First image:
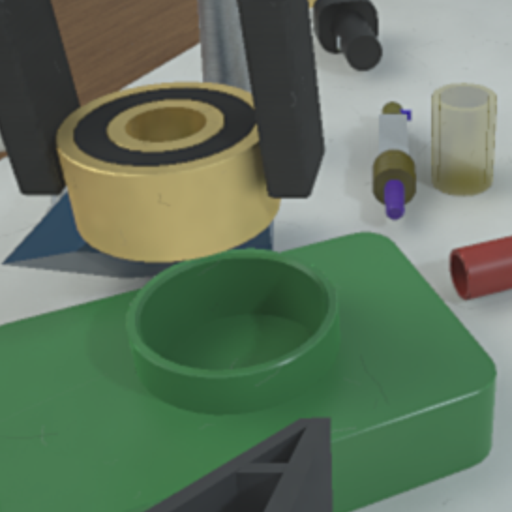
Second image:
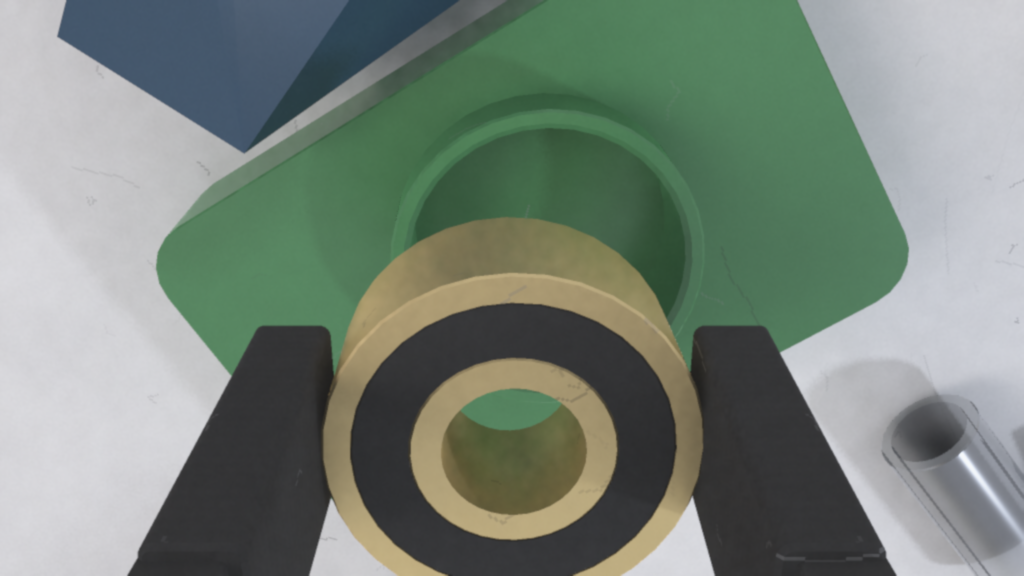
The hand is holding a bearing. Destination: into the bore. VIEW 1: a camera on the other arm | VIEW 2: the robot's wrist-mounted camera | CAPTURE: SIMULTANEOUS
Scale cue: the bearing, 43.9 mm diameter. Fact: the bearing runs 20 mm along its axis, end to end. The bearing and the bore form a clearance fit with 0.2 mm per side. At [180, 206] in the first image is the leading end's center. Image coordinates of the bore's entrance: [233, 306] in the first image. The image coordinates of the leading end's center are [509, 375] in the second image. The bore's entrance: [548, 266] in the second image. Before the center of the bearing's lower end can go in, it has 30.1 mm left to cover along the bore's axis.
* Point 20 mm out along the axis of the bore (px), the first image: [223, 237]
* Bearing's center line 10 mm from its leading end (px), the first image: [173, 165]
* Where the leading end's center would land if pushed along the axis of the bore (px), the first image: [199, 314]
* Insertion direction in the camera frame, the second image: [-0.04, -0.39, 0.92]
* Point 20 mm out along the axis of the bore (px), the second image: [558, 318]
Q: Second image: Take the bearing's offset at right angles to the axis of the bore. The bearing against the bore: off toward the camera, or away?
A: away
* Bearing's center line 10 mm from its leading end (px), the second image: [511, 412]
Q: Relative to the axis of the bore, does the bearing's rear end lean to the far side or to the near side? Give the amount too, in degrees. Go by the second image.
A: 1° to the near side
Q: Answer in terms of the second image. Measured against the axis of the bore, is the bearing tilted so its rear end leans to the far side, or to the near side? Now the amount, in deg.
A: 1° to the near side
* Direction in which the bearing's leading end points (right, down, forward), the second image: [-0.03, -0.37, 0.93]
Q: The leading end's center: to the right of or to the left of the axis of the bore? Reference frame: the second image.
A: Left
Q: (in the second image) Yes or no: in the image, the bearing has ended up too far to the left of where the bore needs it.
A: Yes
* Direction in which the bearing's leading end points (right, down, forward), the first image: [0.00, 0.81, 0.59]
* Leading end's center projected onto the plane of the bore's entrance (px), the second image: [502, 287]
